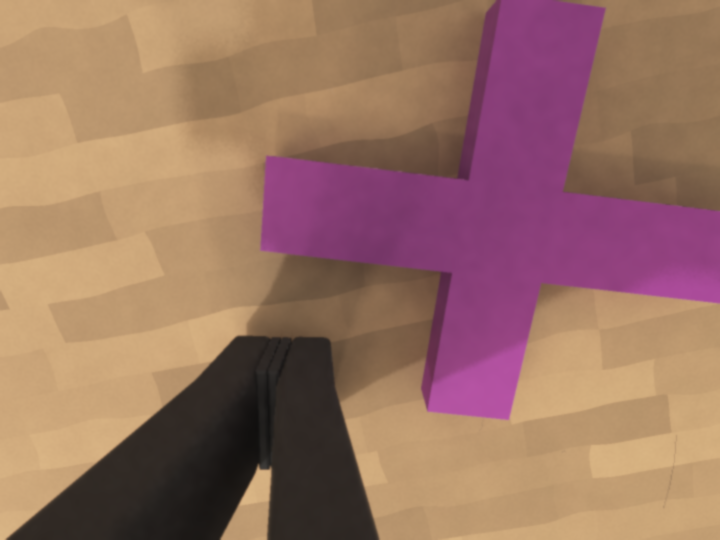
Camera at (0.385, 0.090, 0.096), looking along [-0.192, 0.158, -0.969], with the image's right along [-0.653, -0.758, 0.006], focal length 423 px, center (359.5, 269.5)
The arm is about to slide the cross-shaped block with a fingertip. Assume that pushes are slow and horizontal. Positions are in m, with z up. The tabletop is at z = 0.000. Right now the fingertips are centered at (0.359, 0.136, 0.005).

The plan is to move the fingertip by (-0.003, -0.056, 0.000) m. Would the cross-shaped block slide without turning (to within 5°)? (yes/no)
yes
